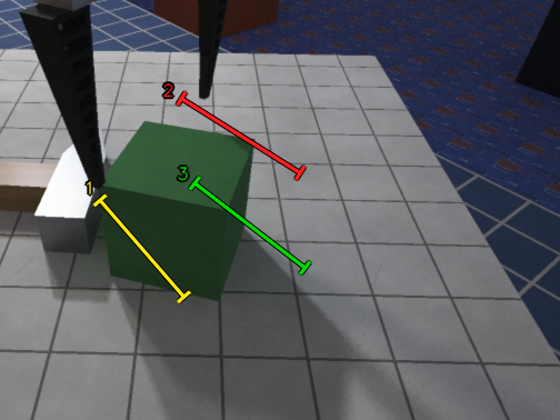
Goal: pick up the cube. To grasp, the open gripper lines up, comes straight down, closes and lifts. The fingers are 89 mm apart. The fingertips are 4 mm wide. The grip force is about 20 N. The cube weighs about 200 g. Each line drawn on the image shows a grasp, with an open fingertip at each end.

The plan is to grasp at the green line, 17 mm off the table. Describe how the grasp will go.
It slips out as the fingers close.
